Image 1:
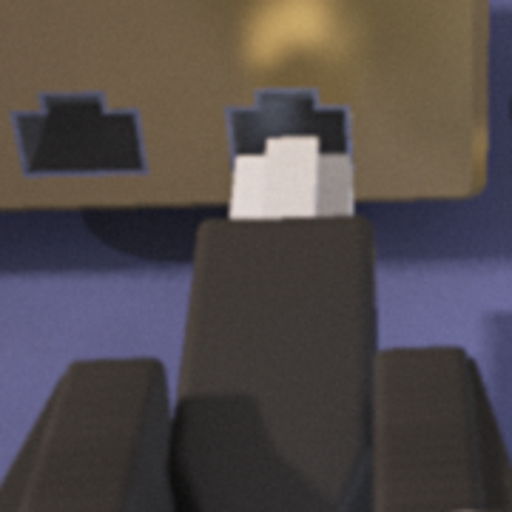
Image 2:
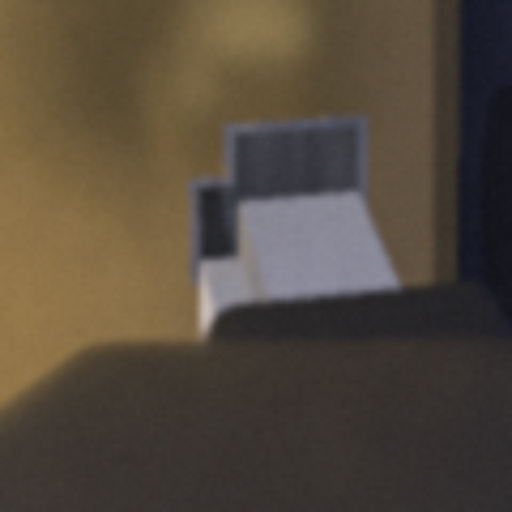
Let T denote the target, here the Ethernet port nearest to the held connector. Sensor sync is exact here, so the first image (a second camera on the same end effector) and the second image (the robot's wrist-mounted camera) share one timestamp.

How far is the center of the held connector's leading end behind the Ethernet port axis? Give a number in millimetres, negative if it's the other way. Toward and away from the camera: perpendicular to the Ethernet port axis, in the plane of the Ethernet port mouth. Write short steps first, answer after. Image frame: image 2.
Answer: Image 2: tip at (298, 291), Ethernet port at (297, 224)
Image 1: tip at (296, 180), Ethernet port at (290, 138)
Let g be the gap along the axis, d the offset away from image 2's camera, and s the offset to the right in image 2
s ≈ -0.9 mm
In image 2 it looks 3.5 mm out along the axis: 0.46 g + 0.89 d + 0.01 s = 3.5
In image 1 it looks 0.9 mm across the axis (right is positive): -0.94 d + 0.35 s = 0.9
Solving: g = 10.1 mm, d = -1.3 mm
Answer: -1.3
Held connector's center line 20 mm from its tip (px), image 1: (289, 303)
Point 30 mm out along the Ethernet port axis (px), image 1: (278, 306)
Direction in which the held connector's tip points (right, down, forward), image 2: [-0.18, -0.24, 0.96]
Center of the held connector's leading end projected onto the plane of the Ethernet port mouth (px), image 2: (277, 209)
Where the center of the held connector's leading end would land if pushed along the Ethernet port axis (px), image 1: (299, 129)
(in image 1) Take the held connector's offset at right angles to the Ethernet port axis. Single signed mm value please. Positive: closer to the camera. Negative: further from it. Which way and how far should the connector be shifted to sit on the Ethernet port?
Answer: -1.3
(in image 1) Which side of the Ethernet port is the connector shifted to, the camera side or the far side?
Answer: The camera side, 1.3 mm.
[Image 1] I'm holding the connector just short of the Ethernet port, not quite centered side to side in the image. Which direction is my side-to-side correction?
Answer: Leftward.
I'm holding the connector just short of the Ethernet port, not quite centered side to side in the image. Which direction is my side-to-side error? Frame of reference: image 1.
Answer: Rightward.
